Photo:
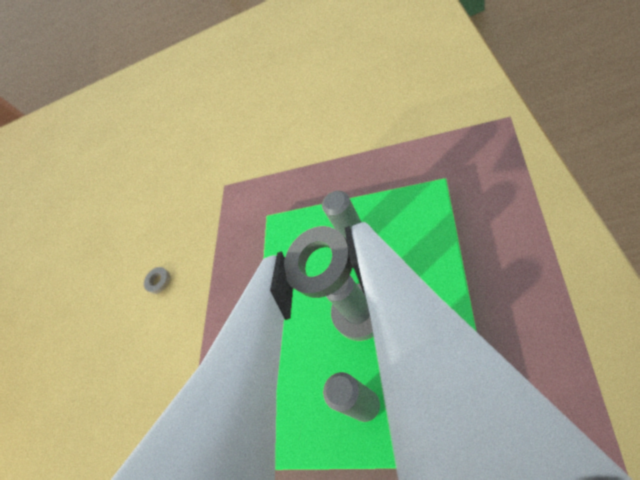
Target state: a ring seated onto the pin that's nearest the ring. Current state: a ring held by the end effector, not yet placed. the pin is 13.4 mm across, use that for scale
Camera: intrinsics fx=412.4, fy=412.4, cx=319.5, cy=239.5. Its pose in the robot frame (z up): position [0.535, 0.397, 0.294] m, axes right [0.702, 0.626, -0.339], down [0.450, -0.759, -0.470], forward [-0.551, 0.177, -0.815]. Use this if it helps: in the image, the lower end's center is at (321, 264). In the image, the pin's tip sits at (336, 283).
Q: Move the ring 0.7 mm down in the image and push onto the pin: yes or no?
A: No. Swing the ring's rear end 8 degrees right, pivoting on its lower end. Then make that move, and slide it straight on.
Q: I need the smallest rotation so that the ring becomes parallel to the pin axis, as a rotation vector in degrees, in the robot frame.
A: [-6, 5, 0]
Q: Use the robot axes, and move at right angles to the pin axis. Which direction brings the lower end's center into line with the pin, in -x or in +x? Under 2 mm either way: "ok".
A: ok
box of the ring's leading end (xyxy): [291, 233, 354, 298]
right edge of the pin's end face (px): (348, 282)
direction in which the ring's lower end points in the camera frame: [0.46, 0.42, 0.78]
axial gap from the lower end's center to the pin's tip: 17.0 mm
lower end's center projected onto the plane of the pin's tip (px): (335, 282)
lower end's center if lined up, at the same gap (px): (322, 266)
